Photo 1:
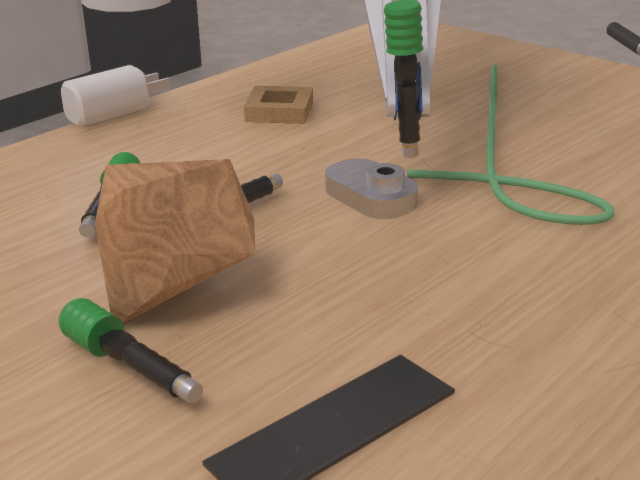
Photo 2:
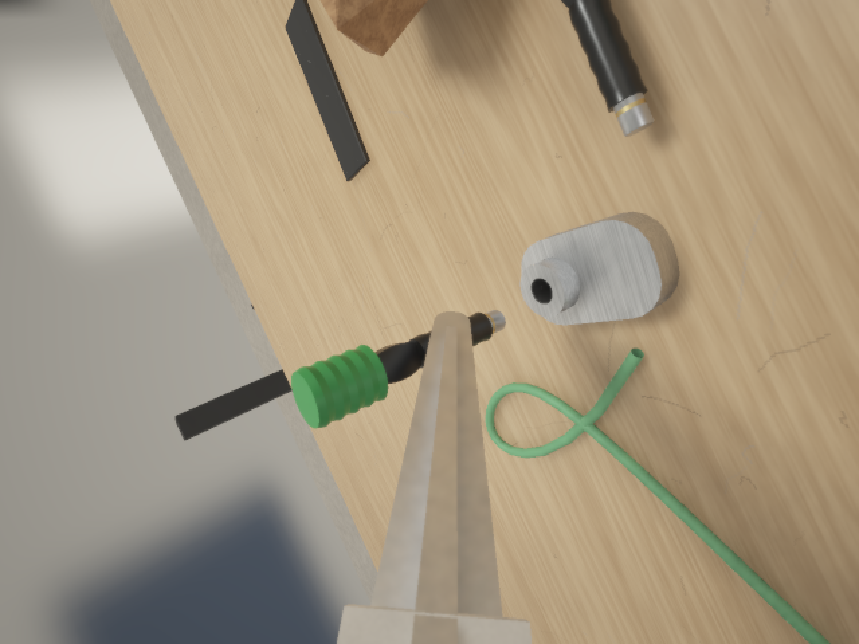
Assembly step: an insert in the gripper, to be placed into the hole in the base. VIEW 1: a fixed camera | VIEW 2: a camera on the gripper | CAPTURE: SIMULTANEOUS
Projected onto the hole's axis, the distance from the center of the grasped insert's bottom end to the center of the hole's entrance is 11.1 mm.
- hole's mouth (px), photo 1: (385, 170)
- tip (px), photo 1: (410, 154)
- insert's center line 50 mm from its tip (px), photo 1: (404, 49)
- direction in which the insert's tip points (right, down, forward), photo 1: [0.10, 0.87, 0.48]
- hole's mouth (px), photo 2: (541, 291)
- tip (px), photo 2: (497, 319)
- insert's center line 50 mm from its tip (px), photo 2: (371, 372)
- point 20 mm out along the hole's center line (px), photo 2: (498, 312)
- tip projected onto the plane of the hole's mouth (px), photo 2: (520, 308)
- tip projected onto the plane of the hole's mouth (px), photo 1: (410, 176)

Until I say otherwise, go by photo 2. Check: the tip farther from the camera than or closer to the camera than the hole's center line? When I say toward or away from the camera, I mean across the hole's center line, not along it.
farther

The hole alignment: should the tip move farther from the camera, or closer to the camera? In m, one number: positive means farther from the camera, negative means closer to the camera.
-0.0127

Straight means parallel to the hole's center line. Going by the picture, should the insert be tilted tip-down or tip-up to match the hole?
tip-up

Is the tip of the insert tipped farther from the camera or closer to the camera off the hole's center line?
farther

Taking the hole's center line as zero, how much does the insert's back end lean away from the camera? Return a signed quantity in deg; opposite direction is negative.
-4
